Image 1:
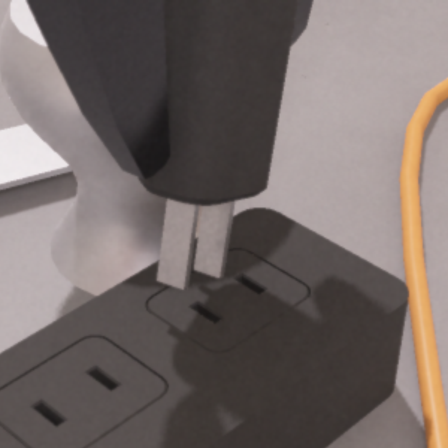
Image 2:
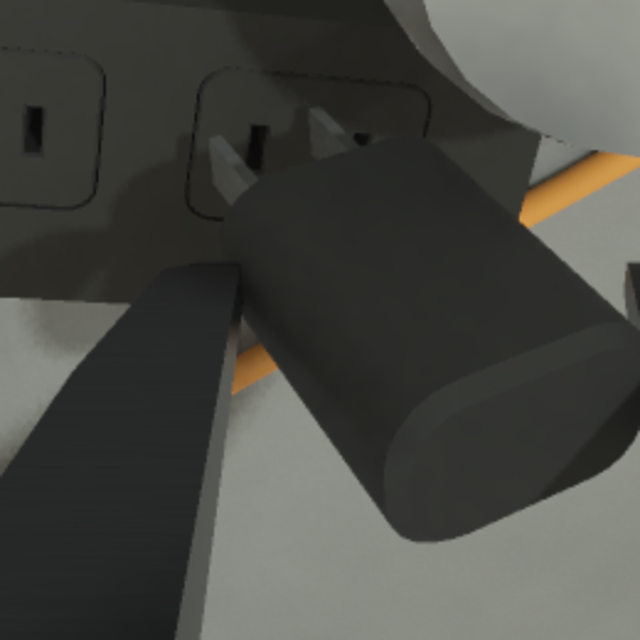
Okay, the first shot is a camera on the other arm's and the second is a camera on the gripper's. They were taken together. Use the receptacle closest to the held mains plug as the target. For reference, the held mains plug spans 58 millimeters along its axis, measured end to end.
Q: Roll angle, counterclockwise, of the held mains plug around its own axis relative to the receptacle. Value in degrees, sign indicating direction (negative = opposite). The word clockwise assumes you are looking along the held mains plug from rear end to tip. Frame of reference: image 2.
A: +11
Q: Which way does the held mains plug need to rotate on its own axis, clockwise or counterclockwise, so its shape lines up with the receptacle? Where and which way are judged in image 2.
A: clockwise
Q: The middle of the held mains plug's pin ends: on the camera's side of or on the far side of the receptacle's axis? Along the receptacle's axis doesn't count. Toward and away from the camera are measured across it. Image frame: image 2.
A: camera's side
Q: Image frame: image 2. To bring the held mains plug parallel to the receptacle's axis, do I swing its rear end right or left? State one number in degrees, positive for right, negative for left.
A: -22
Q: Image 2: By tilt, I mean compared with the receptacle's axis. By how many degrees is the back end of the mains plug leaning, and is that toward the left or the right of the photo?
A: 22°, toward the right.
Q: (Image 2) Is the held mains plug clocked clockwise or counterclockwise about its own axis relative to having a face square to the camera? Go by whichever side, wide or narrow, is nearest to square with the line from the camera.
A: clockwise
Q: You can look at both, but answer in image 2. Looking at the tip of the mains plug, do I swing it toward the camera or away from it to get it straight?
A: Toward
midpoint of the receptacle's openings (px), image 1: [228, 297]
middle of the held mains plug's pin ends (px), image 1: [190, 280]
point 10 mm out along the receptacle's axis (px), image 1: [228, 257]
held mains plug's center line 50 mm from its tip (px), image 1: [228, 11]
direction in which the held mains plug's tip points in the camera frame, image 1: [-0.16, 0.90, 0.42]
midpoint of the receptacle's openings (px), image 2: [307, 153]
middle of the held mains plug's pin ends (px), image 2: [265, 143]
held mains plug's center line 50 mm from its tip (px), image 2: [487, 391]
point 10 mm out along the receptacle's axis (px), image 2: [312, 203]
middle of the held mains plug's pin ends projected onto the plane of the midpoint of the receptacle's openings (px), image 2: [264, 118]
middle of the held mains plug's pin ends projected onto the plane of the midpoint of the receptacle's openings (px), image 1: [191, 300]
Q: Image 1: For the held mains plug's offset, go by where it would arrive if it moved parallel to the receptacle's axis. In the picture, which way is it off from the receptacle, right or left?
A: left
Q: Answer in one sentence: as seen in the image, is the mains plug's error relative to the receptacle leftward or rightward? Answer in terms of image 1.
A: Its error is leftward.
